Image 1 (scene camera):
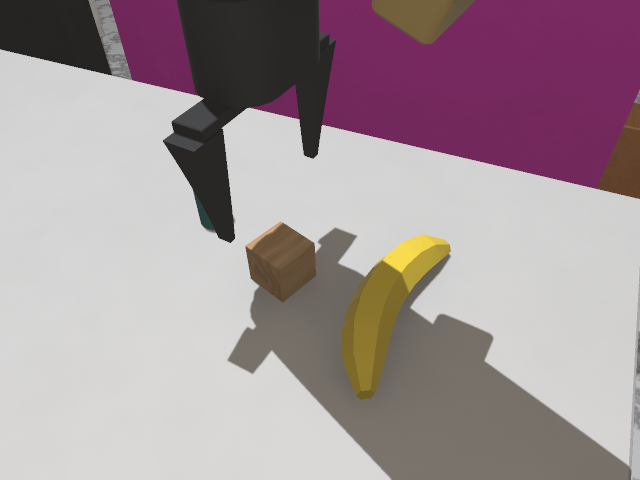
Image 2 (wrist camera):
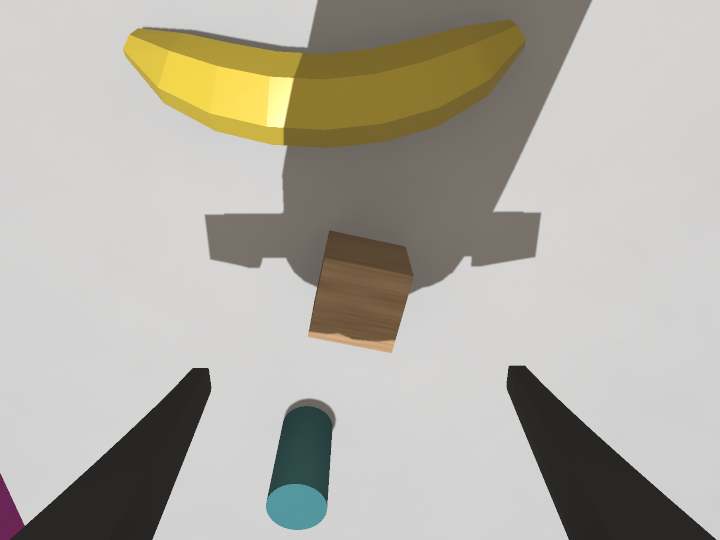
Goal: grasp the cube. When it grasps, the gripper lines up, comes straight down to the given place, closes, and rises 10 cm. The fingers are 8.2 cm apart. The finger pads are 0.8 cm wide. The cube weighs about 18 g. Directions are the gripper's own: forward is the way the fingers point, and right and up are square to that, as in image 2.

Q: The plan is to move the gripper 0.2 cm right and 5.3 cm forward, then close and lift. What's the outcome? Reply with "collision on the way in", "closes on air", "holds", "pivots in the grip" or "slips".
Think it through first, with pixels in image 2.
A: Open fingertips: (254, 296) and (474, 294)
Their height above the table: 1.8 cm
Way in: clear.
The fingers overlap it by 1.3 cm from their tips.
Width at the pads: 3.2 cm
Once gripped, the pads press on it about 10° from head-on.
Weight: about 18 g
Center of mass: (359, 289), 0.2 cm horizontally from the middle of where it's gripped
The pads can hold that.
Answer: holds

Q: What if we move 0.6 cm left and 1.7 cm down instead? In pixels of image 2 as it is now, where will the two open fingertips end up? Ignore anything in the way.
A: (196, 429) and (480, 427)

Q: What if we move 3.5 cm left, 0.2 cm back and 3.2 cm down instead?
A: (101, 474) and (380, 472)

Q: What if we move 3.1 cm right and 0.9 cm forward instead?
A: (323, 360) and (603, 357)

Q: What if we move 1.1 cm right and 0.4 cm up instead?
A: (247, 366) and (547, 364)
